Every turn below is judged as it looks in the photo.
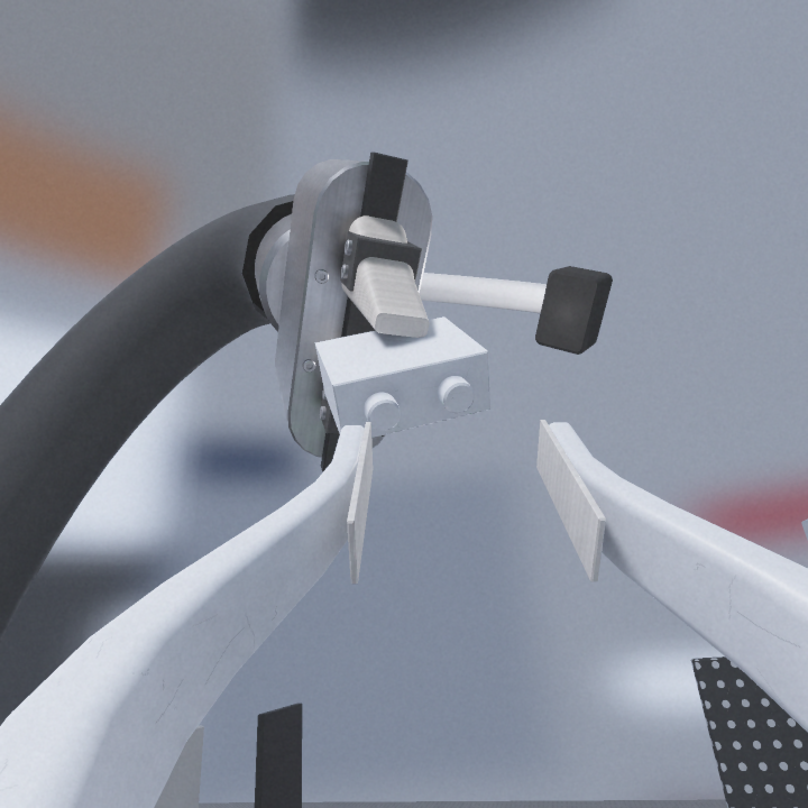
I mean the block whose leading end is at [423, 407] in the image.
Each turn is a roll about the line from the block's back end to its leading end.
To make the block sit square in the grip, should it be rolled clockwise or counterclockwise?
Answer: clockwise
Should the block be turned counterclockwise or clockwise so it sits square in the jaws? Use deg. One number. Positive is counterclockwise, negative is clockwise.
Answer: -18.6
